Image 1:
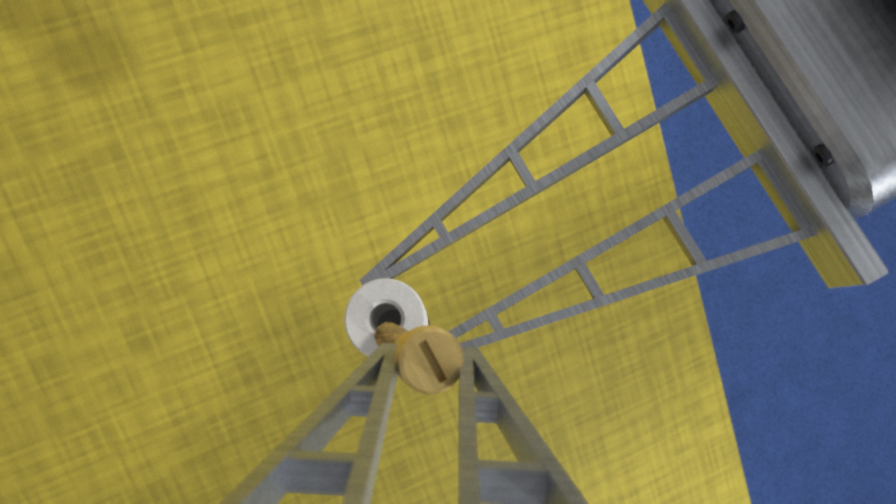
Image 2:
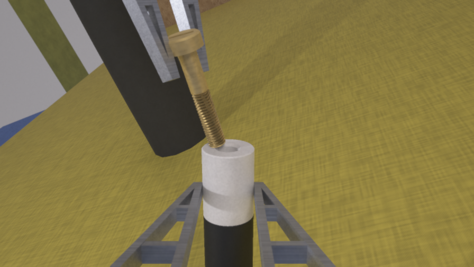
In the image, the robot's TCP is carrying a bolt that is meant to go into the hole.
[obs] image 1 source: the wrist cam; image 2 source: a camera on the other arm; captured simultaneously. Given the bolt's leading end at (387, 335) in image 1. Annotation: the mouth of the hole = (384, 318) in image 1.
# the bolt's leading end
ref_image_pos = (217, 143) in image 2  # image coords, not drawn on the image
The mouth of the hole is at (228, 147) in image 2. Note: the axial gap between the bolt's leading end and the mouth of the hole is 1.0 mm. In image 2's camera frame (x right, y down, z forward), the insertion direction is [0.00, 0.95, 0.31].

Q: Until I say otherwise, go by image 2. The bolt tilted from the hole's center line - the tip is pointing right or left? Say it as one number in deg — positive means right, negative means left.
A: 16

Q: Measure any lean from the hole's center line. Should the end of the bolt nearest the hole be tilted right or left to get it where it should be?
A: left

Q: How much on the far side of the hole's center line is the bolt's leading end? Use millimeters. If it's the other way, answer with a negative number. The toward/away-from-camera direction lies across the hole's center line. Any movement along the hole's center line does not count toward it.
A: 1

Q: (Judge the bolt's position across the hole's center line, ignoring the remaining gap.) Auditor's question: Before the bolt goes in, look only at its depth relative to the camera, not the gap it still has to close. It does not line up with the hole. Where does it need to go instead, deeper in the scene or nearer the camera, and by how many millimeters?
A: Nearer the camera, 1 mm

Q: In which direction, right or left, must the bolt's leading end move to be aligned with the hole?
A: Right

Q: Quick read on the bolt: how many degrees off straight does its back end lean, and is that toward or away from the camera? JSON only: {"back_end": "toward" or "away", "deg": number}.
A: {"back_end": "toward", "deg": 9}

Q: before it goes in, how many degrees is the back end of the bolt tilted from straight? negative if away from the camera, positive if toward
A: +9°
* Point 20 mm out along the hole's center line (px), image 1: (376, 313)
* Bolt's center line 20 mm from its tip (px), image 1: (408, 347)
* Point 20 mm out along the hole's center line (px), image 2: (227, 88)
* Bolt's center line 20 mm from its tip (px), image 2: (199, 90)
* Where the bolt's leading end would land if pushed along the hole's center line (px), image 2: (217, 146)
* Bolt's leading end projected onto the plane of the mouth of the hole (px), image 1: (387, 335)

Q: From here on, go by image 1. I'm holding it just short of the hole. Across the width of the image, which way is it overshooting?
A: To the right.

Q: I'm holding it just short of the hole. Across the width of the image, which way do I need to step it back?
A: To the left.
